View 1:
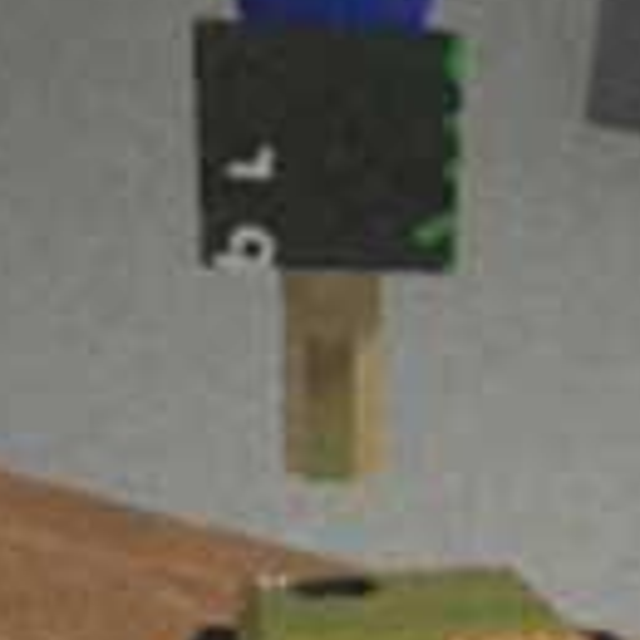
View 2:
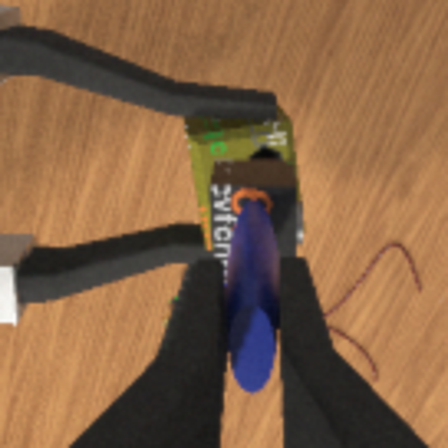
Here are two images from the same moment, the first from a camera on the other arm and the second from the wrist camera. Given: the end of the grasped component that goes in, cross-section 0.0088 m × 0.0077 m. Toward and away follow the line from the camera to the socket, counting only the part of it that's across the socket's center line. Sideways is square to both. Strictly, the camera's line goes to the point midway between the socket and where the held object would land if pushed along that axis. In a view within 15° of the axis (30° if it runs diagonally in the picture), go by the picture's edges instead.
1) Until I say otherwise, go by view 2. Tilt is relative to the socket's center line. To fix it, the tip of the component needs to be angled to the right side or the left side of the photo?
It needs to be angled to the left side.
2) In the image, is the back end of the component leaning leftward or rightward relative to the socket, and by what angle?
Leftward, 8°
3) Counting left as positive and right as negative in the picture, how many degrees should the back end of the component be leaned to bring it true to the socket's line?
-8°
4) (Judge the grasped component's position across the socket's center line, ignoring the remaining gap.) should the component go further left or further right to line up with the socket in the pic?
further right
